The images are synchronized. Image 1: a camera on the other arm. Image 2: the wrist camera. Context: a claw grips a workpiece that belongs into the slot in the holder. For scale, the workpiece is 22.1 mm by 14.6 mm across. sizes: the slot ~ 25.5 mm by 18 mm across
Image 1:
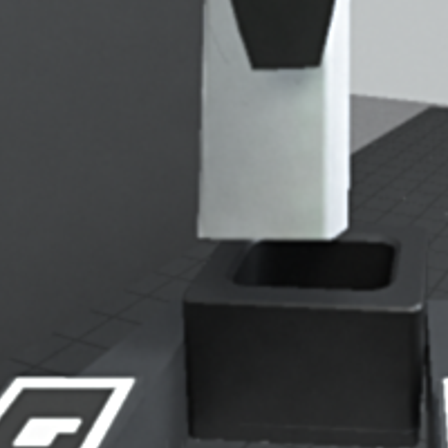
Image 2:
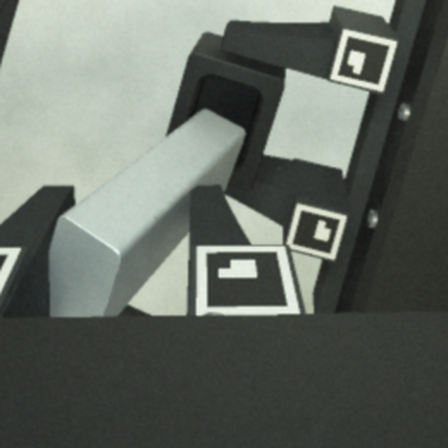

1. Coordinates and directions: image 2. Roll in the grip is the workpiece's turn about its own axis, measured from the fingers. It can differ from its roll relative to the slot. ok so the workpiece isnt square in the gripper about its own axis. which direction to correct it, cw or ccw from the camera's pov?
ccw

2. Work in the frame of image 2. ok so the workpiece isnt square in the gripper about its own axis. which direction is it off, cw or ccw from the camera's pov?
cw

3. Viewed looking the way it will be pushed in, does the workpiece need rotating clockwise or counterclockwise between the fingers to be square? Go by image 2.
counterclockwise

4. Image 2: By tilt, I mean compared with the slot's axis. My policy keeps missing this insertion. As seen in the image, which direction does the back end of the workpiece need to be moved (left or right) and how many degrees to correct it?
Right, 16.5 degrees

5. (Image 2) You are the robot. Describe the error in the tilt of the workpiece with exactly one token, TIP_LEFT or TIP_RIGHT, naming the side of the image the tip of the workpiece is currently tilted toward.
TIP_RIGHT

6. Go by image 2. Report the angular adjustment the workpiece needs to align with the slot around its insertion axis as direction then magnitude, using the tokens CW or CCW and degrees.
CCW 2.8

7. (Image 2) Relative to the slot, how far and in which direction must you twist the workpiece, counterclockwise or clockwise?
Twist it 2.8° counterclockwise.

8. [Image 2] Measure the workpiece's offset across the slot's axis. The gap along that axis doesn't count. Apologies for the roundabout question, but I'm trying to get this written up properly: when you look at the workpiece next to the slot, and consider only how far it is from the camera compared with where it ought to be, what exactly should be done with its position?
Move it closer to the camera
